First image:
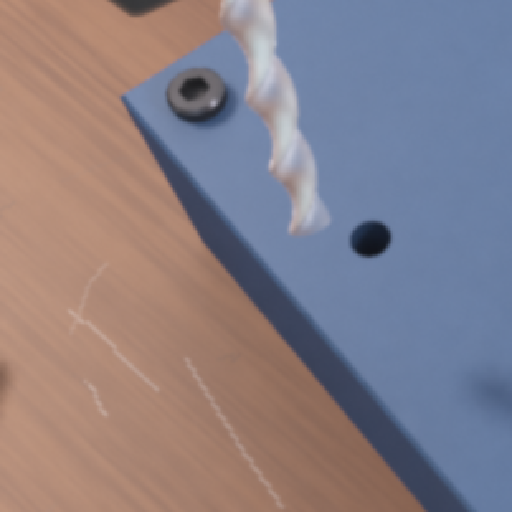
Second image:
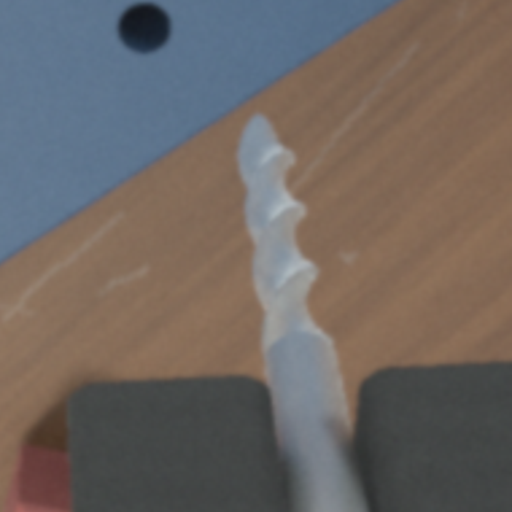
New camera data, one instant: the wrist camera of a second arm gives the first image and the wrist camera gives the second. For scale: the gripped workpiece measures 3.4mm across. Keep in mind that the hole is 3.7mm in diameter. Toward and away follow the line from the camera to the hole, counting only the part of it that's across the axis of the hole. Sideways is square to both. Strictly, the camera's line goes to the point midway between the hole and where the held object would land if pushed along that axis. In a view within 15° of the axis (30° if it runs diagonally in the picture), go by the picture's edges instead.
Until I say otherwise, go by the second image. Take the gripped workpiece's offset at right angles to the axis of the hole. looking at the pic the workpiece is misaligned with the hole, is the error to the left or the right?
to the right

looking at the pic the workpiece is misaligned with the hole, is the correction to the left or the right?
to the left

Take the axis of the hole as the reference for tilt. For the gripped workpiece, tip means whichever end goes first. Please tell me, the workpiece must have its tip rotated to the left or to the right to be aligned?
To the left.

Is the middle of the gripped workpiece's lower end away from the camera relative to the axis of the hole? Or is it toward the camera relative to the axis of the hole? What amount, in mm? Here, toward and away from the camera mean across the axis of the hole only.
Away, 3.5 mm

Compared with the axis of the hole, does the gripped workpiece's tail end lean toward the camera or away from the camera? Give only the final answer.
Toward

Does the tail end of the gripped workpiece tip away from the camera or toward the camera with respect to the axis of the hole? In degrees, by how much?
Toward, 3°
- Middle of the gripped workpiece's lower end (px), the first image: (310, 225)
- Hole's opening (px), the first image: (370, 238)
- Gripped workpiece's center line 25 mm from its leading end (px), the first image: (246, 16)
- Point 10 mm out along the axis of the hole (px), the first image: (349, 181)
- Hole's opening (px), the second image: (144, 27)
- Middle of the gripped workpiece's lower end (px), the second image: (263, 139)
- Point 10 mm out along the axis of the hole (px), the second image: (151, 80)
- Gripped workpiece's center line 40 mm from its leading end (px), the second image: (316, 460)
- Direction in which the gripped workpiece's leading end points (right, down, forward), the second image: [0.08, -0.33, 0.94]
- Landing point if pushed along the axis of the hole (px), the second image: (242, 56)
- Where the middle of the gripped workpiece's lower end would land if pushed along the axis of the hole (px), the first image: (345, 308)

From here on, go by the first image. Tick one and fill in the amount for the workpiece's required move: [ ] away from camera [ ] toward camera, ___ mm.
Away from camera, 5.7 mm

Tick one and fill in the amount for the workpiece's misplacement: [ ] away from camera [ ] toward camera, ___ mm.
Toward camera, 5.7 mm
